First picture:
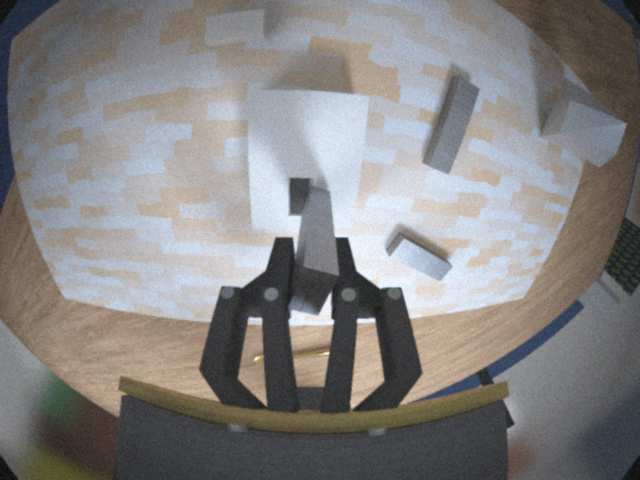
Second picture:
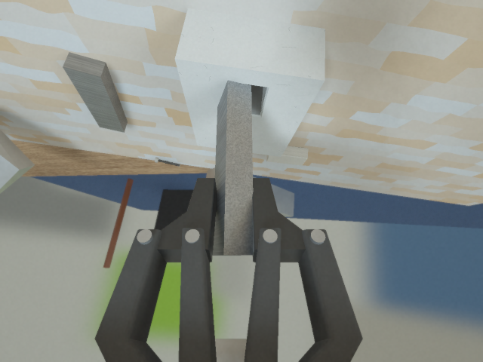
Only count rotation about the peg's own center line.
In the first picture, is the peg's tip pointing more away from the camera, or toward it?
Away

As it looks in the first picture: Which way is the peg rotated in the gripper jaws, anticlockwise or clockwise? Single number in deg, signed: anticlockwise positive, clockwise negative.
-18

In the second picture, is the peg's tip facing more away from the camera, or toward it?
Away

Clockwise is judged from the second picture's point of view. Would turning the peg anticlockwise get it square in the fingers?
Yes
